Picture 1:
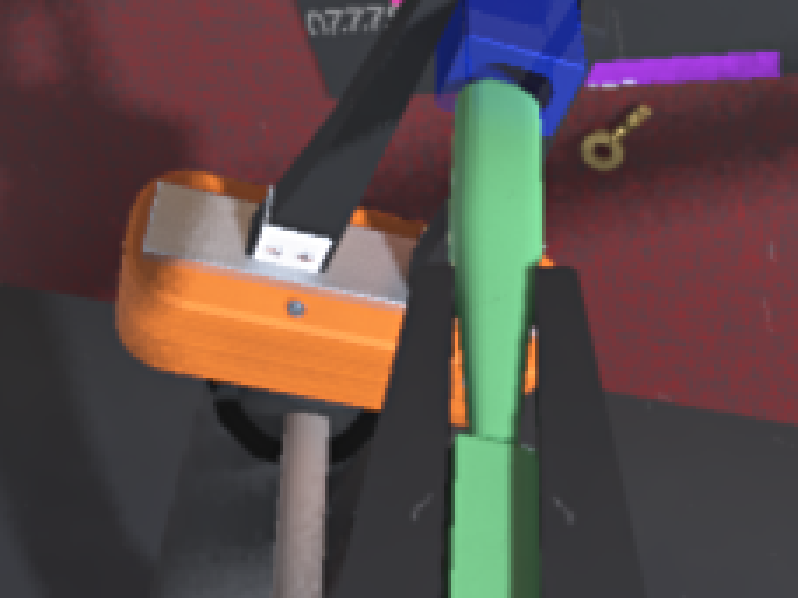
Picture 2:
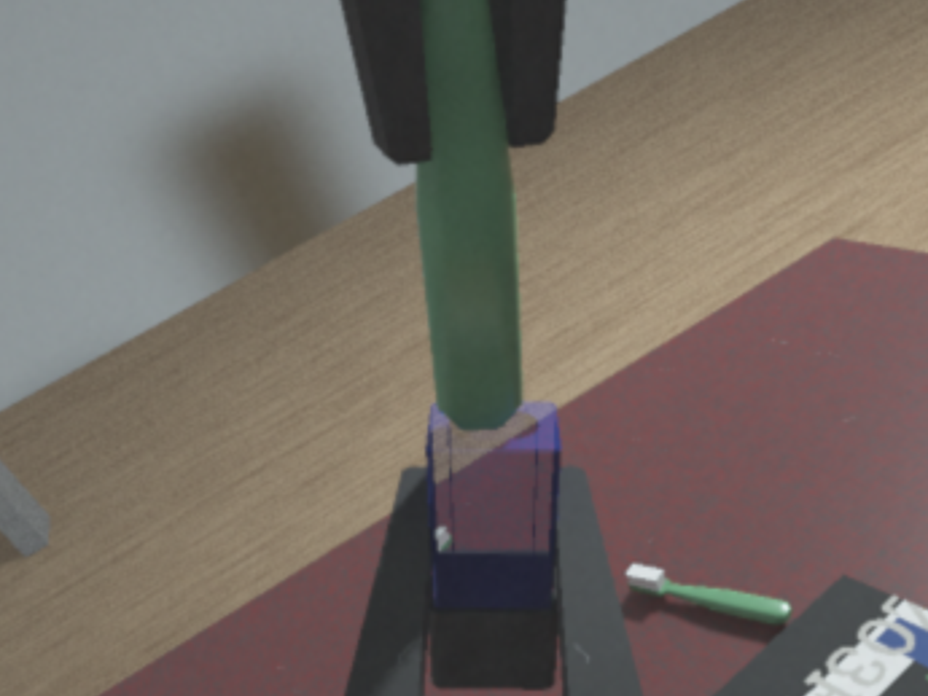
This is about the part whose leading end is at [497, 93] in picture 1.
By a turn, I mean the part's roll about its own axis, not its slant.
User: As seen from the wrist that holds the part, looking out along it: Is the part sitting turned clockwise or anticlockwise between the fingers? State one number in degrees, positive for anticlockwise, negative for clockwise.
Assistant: -18
